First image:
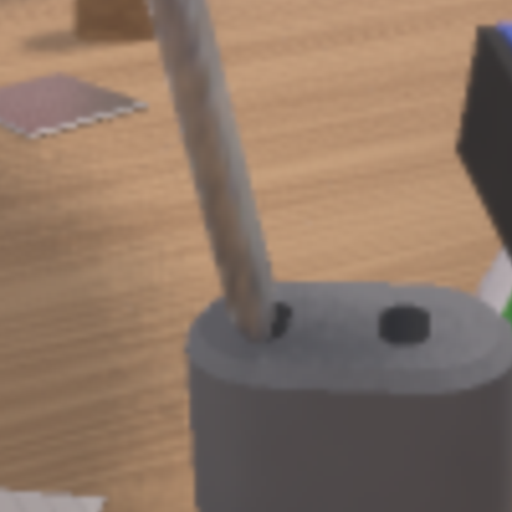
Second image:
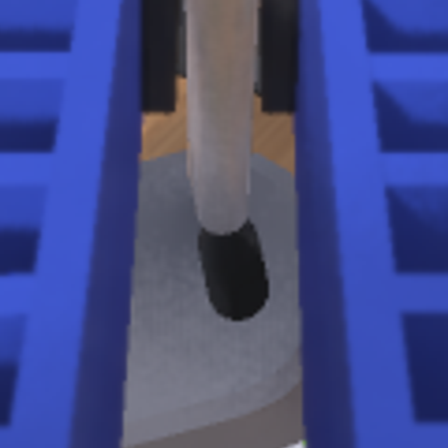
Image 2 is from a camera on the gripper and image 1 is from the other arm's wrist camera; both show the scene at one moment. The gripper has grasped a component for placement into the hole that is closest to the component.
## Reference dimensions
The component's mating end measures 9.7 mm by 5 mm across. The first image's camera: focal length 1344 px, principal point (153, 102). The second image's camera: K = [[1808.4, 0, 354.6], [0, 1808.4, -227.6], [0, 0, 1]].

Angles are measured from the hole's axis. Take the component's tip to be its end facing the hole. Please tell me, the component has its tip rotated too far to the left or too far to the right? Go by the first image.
Too far to the right.
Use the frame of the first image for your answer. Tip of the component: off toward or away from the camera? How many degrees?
Away, 7°
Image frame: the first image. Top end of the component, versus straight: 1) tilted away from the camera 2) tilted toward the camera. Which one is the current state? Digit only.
2
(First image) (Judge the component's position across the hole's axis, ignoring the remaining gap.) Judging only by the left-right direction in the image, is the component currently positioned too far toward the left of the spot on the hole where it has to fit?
Yes
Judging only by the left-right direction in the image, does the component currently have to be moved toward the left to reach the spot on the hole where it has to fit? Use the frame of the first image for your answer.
No
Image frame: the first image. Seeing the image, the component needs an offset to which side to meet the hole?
The right
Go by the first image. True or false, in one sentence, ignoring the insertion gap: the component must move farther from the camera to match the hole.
True, it must move farther from the camera.
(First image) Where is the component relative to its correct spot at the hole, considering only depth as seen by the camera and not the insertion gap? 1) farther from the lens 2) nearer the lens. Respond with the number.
2
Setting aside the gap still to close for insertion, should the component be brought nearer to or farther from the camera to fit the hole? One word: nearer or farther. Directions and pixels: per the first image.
farther
